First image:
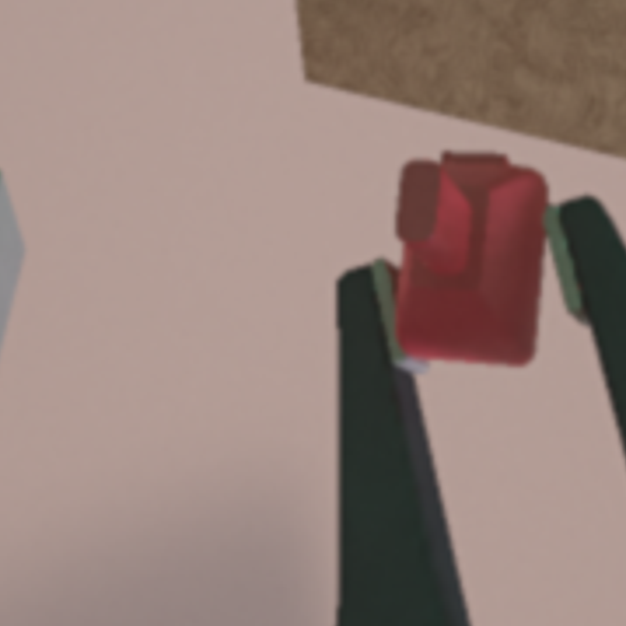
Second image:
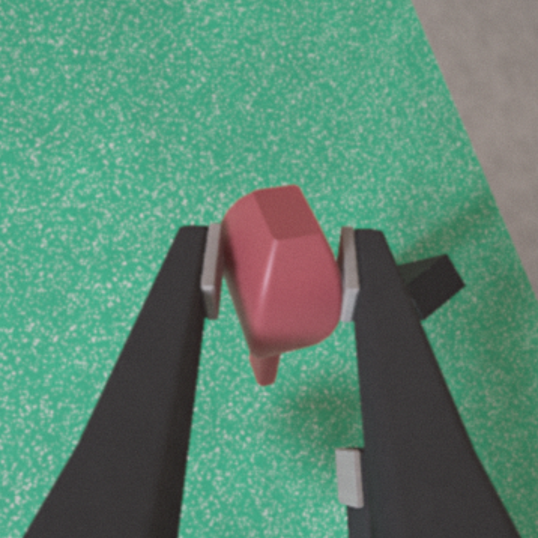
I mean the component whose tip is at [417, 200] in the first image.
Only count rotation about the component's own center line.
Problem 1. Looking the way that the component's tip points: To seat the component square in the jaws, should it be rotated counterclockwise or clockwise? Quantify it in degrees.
clockwise, 20°

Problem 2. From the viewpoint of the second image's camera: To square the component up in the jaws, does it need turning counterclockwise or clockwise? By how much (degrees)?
clockwise, 20°

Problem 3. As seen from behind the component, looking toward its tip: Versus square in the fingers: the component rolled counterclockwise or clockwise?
counterclockwise
